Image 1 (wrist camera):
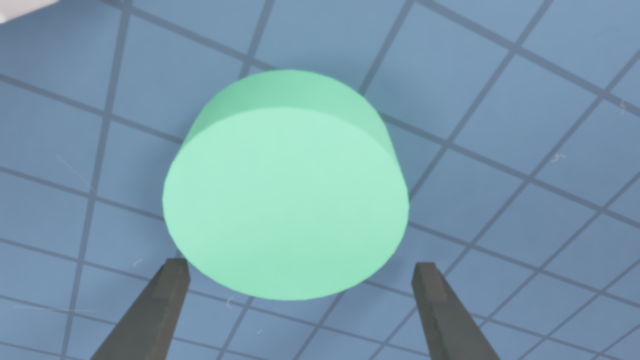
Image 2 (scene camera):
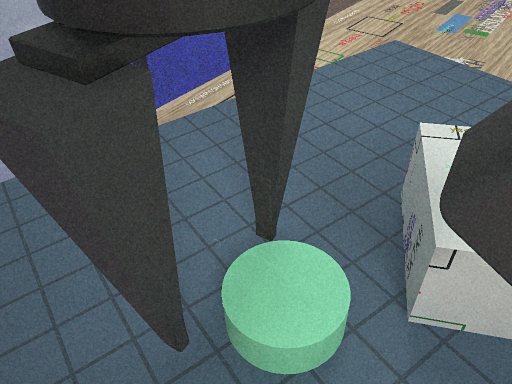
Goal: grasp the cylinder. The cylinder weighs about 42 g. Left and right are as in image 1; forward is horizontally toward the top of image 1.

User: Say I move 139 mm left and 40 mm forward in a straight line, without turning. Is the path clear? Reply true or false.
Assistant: false
